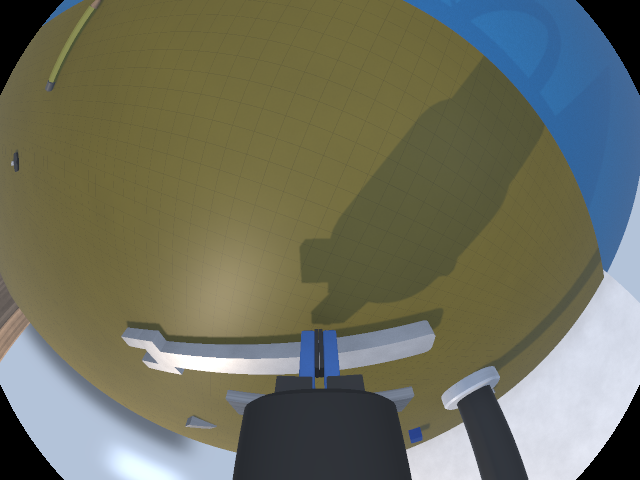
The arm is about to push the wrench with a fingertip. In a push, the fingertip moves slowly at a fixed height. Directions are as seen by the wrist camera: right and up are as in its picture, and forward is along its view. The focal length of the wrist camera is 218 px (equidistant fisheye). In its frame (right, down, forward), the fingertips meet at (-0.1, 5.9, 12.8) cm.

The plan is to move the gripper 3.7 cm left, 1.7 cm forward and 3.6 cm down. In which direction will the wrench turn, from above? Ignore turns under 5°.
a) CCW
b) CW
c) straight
b
